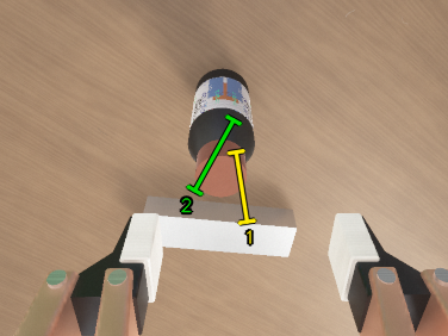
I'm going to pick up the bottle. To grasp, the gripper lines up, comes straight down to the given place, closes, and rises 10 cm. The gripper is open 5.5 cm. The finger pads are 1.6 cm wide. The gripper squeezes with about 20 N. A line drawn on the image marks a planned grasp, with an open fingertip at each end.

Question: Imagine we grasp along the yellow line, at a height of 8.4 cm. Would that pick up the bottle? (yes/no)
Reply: no
